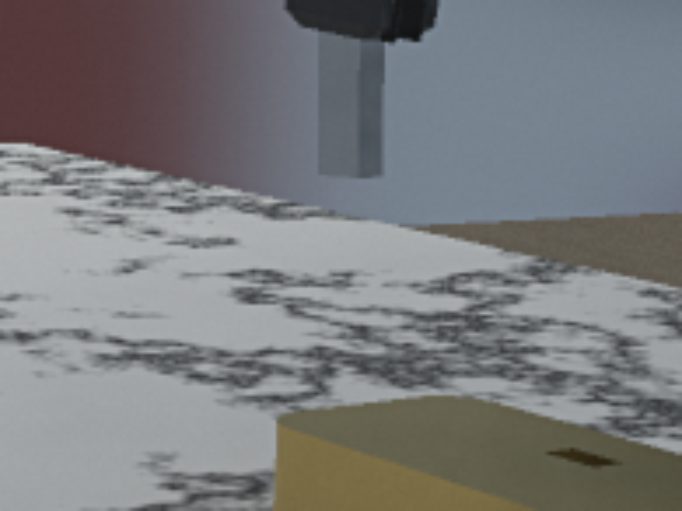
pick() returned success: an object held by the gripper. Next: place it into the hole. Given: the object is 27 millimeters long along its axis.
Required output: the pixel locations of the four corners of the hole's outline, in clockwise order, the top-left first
(544, 452), (572, 448), (623, 463), (594, 467)
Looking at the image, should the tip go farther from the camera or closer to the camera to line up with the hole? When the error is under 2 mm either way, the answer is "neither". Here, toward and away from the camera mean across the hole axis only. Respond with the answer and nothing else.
Closer
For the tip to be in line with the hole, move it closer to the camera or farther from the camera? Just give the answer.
Closer
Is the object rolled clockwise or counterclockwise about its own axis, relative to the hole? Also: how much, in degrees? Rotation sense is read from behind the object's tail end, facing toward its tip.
Can't tell exactly from this view: probably between 6.0° clockwise and 22.0° counterclockwise. A closer look or another angle would help.
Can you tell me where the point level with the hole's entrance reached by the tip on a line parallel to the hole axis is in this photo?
(340, 400)
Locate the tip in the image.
(350, 175)
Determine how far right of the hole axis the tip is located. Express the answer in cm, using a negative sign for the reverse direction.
-3.03
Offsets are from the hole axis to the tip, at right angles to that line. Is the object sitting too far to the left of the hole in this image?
Yes
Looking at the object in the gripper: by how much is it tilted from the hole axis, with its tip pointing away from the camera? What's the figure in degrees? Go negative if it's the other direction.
-1.6
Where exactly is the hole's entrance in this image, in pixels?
(583, 457)
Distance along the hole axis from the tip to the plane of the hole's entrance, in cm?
3.01 cm
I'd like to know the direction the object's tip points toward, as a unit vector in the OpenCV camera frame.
[0.01, 1.00, 0.07]
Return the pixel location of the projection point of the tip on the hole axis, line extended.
(597, 209)
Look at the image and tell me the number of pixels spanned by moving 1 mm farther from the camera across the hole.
2.0
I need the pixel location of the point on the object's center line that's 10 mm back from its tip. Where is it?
(350, 100)
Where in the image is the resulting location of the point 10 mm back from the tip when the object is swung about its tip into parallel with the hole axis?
(353, 100)
